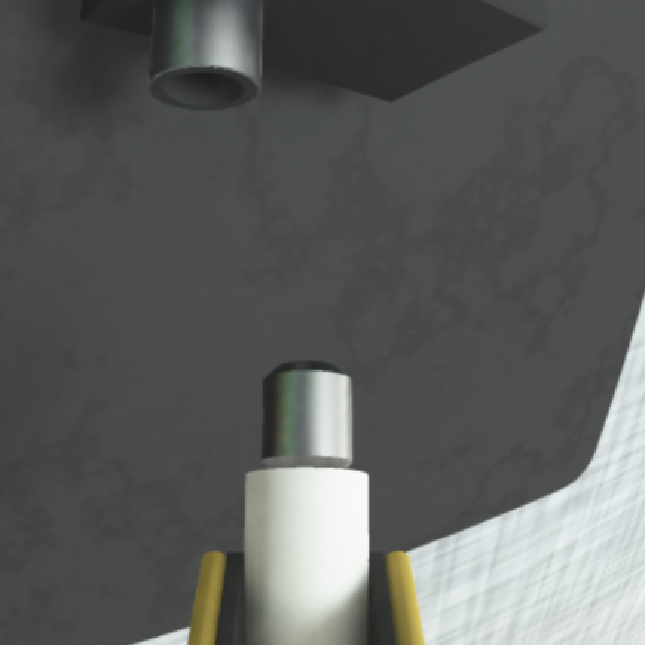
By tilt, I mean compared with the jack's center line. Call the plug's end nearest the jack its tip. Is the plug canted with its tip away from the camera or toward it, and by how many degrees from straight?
Tip away from the camera, 10°
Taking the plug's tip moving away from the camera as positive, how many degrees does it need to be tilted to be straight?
-10°
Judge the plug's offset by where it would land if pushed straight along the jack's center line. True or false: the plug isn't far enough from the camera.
True
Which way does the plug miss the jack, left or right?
right
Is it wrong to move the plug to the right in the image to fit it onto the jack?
Yes
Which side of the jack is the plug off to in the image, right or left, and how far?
Right, 15 mm
